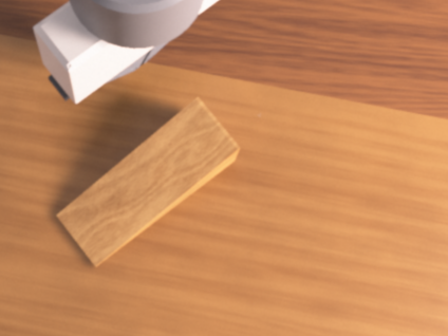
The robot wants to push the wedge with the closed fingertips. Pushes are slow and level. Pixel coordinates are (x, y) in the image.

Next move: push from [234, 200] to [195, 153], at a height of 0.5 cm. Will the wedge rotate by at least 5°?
Yes.
